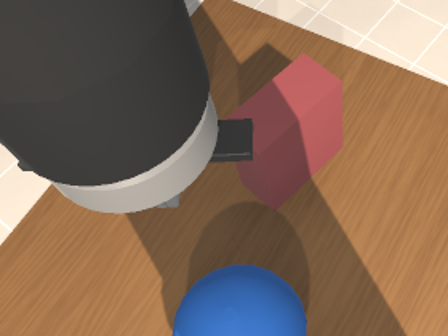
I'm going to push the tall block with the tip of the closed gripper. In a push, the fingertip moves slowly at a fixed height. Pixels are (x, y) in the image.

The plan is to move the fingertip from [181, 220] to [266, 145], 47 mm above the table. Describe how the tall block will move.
It slides along with almost no turn.
